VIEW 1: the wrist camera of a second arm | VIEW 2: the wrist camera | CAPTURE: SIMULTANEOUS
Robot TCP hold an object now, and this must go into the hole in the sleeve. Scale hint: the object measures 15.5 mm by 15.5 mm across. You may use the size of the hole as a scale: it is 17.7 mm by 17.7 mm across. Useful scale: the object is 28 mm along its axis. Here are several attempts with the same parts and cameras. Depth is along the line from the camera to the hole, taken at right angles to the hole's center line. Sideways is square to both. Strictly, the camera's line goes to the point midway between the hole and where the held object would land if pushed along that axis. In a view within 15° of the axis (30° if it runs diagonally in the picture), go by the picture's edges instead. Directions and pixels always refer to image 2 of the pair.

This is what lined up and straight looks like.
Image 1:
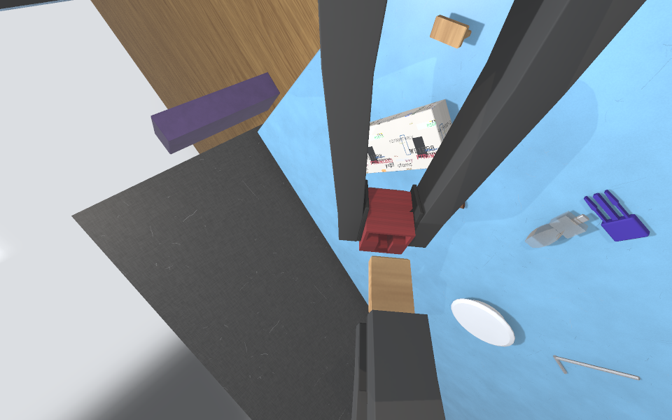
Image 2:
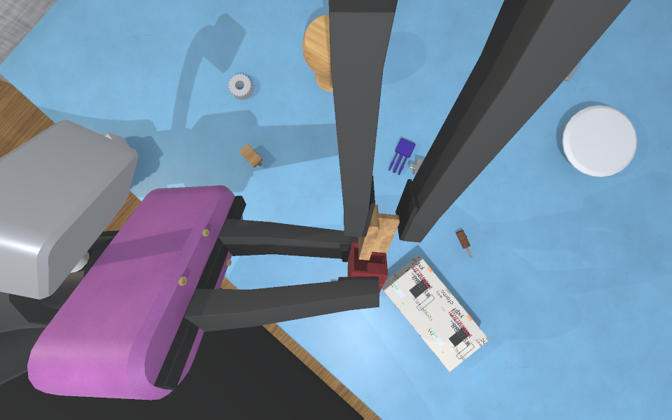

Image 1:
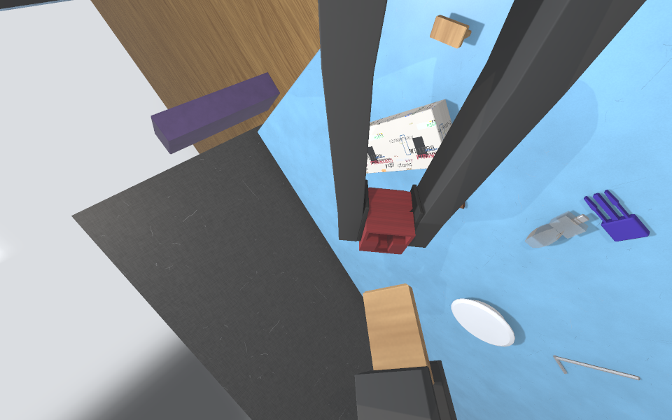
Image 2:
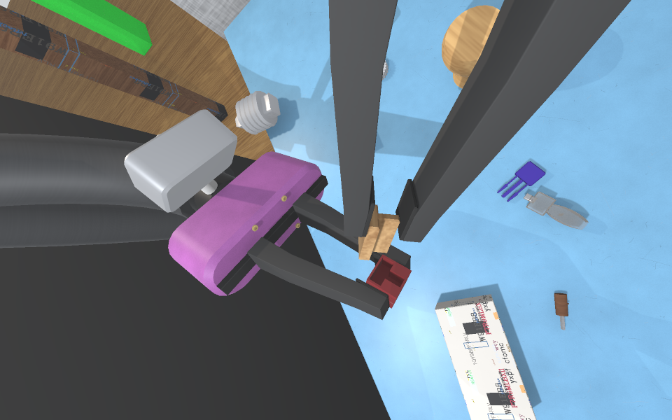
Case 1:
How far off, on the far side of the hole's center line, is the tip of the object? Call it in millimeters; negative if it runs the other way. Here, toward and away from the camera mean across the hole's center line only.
1.9
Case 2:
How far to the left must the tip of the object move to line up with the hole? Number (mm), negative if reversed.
-12.8
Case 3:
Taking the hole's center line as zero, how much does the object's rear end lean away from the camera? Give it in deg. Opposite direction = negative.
8.4
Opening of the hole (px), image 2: (389, 275)
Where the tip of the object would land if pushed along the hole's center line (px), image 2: (369, 266)
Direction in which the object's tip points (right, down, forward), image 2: [-0.08, 0.67, 0.74]
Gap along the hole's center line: 23.8 mm

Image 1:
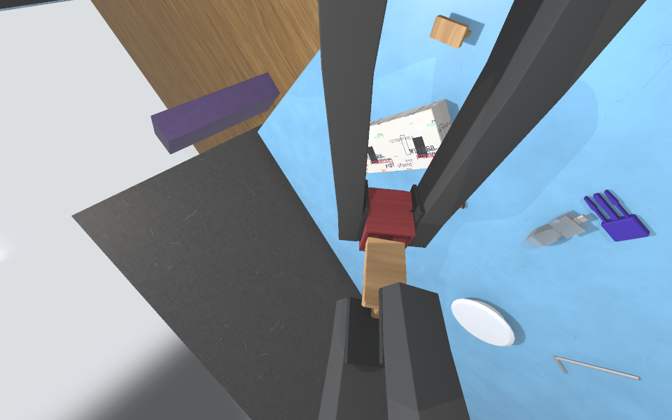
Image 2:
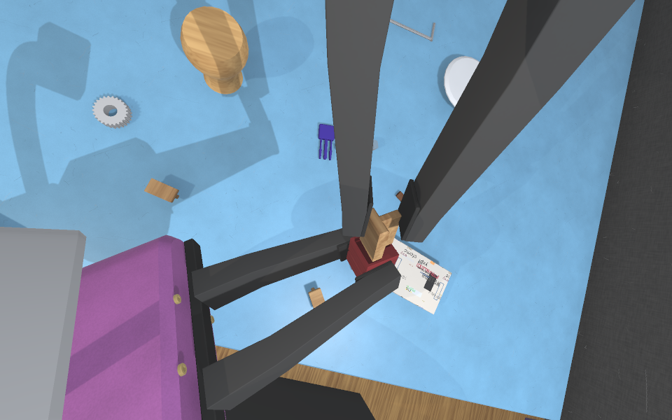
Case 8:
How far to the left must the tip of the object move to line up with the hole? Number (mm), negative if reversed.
1.8
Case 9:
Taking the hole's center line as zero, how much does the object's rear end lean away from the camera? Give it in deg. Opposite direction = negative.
-8.0
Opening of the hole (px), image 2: (374, 246)
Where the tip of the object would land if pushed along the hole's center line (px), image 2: (377, 247)
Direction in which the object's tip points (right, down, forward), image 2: [0.00, 0.58, 0.81]
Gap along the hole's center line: 1.5 mm
